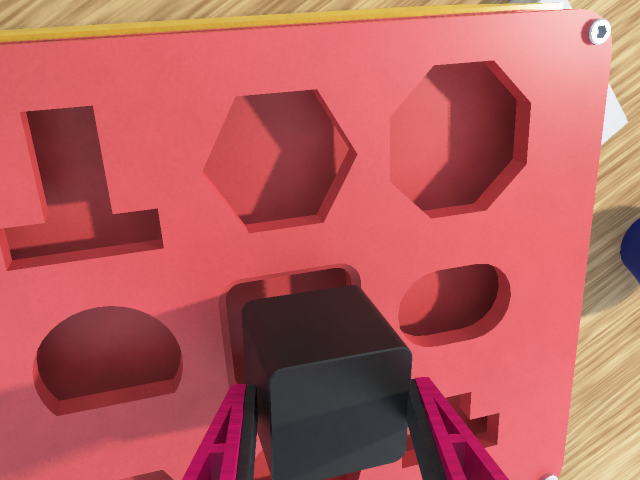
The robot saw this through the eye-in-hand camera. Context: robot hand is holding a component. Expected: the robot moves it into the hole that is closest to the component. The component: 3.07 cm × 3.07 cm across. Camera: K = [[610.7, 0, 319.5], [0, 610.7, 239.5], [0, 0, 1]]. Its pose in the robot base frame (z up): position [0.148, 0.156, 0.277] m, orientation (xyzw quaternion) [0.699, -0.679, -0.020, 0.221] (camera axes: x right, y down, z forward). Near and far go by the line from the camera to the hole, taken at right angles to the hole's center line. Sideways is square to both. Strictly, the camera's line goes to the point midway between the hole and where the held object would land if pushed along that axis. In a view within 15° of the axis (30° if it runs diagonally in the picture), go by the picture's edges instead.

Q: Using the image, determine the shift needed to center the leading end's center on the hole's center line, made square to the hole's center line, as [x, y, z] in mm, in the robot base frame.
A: [-0.1, 1.1, 0.0]
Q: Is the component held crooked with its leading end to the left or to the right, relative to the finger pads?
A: left
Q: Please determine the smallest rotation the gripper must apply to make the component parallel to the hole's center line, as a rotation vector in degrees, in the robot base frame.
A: [-2, 3, 0]
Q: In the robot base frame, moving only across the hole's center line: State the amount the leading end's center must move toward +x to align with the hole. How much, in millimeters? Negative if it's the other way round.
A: -0.1
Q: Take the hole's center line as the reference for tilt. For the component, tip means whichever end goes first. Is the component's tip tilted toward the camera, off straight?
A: Yes.
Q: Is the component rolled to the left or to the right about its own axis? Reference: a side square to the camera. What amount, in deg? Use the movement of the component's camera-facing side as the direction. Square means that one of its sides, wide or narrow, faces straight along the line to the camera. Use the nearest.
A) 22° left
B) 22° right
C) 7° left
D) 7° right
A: B
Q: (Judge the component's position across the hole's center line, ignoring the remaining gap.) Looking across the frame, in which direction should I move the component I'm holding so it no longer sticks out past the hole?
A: To the left.
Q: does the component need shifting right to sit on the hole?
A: no
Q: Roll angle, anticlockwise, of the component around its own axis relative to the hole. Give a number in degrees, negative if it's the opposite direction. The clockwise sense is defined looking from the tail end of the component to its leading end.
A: -2
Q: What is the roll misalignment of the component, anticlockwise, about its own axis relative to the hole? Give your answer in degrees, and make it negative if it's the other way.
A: -2
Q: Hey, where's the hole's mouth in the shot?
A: (294, 336)
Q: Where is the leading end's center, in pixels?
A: (304, 345)
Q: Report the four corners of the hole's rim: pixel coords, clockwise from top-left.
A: (224, 289), (353, 268), (356, 377), (238, 402)
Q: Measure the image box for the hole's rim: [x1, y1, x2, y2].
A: [224, 268, 356, 402]
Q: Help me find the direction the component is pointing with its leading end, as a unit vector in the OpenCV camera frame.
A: [-0.30, -0.38, 0.88]
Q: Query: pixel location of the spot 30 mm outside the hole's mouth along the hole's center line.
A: (328, 403)
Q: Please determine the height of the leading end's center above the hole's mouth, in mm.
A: 5.4
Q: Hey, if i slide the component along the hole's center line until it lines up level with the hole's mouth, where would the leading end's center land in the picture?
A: (299, 335)
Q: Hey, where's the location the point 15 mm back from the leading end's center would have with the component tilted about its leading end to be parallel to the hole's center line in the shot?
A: (320, 378)
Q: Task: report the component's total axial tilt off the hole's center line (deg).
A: 3
